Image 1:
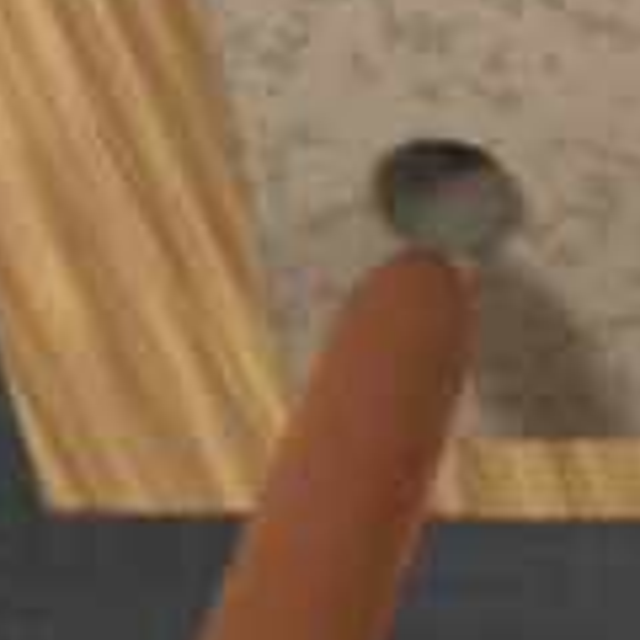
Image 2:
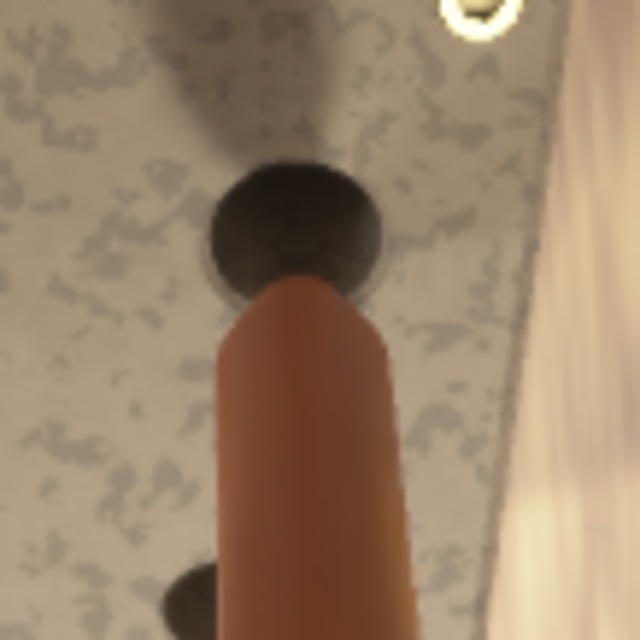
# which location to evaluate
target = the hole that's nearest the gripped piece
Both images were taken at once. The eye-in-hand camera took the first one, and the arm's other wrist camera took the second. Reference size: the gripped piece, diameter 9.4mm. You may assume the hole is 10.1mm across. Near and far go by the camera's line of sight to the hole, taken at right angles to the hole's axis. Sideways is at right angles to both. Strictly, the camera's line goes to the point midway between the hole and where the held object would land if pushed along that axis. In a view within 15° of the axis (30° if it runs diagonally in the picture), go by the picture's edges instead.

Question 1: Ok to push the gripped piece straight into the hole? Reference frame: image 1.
Yes. It's lined up and straight, so guide it straight in.
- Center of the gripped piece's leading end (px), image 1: (422, 280)
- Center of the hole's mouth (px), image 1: (446, 206)
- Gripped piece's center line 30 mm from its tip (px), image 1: (316, 577)
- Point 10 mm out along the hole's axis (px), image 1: (416, 289)
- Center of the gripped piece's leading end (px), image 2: (299, 318)
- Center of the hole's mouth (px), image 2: (296, 243)
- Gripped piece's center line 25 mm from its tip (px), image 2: (315, 581)
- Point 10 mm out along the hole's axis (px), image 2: (302, 331)
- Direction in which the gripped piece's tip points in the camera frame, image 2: [-0.02, -0.50, 0.86]
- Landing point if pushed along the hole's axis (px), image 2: (294, 241)
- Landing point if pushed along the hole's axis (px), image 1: (449, 207)
